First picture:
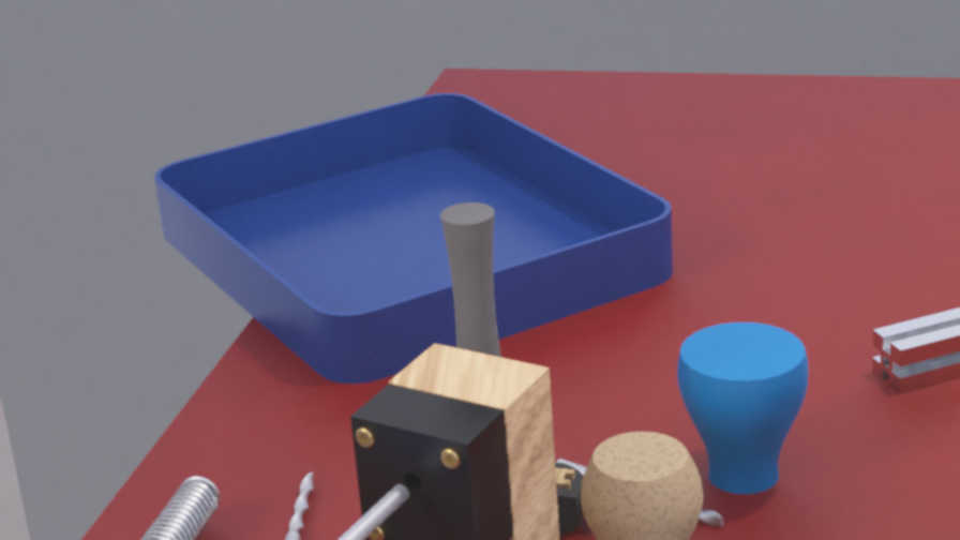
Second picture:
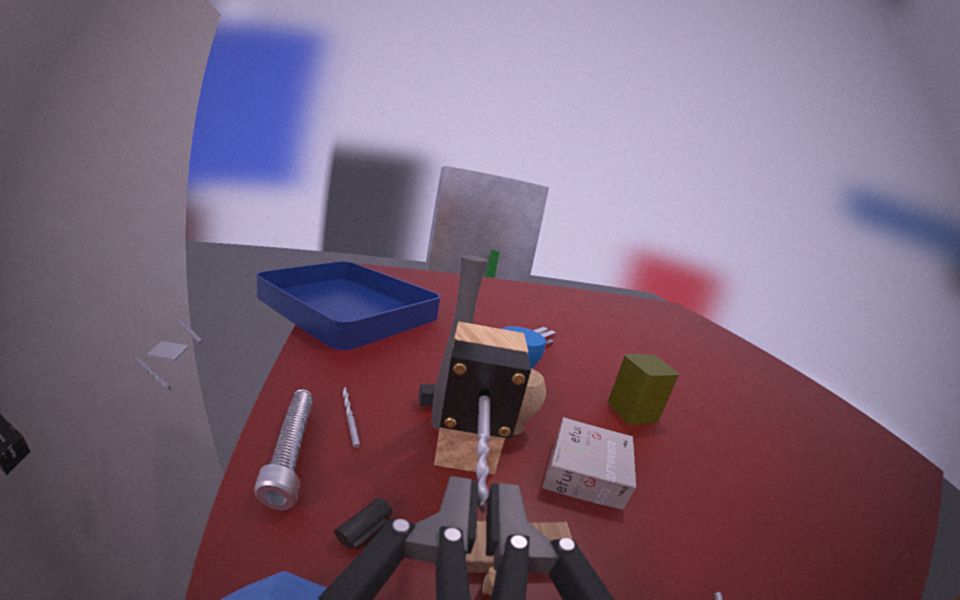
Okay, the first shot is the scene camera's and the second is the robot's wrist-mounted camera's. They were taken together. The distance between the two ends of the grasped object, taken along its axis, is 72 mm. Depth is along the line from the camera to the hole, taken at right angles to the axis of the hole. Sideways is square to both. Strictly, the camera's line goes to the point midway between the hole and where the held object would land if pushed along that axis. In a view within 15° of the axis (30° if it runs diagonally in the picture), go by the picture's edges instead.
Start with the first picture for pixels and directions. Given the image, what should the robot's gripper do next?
It's lined up and straight, so push it straight in.
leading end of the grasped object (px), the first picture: (402, 491)
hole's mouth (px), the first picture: (412, 481)
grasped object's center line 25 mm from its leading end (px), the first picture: (356, 534)
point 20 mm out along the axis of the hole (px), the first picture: (376, 515)
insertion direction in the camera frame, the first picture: [0.50, -0.40, 0.77]
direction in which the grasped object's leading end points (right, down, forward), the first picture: [0.50, -0.40, 0.77]
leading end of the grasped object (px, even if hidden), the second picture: (484, 399)
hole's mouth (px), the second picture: (484, 393)
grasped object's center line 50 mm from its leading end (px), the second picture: (483, 466)
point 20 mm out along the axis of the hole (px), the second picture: (484, 415)
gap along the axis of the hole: 5.5 mm
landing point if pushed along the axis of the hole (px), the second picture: (484, 393)
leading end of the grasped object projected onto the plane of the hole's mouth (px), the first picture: (412, 482)
